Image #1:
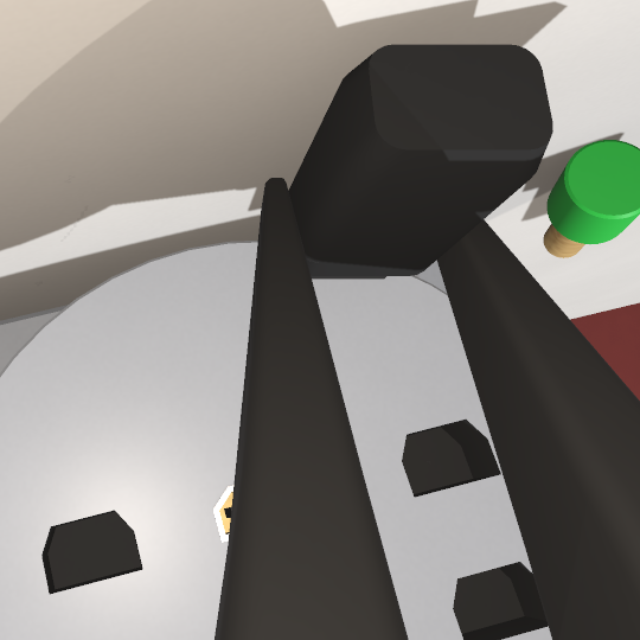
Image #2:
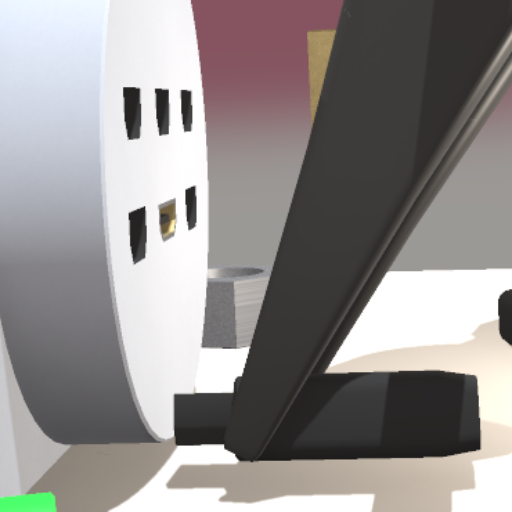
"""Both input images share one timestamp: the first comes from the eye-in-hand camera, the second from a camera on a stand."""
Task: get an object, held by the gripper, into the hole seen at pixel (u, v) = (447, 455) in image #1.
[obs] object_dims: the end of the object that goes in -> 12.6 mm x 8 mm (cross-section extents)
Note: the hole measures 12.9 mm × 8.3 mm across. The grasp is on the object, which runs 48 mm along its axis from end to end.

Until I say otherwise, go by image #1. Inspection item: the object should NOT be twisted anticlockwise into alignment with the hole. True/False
False
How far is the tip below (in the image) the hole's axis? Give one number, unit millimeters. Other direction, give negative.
-28.5
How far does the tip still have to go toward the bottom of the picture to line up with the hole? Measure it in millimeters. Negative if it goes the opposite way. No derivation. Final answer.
28.5
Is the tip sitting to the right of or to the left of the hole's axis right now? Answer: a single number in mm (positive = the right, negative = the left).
-13.8
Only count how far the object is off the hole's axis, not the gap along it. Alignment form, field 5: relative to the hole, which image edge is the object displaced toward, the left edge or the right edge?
Left edge
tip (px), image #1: (337, 253)
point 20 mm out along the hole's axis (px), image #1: (508, 441)
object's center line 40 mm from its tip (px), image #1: (430, 133)
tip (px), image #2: (180, 419)
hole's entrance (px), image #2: (138, 235)
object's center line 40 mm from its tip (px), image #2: (426, 413)
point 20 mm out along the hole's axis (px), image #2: (263, 230)
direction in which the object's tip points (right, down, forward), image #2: [-0.99, 0.05, 0.09]
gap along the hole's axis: 4.1 mm
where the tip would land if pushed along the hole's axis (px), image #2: (155, 420)
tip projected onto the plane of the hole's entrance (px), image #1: (331, 262)
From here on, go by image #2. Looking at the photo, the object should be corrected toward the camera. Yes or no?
Yes
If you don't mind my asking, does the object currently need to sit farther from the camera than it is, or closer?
closer
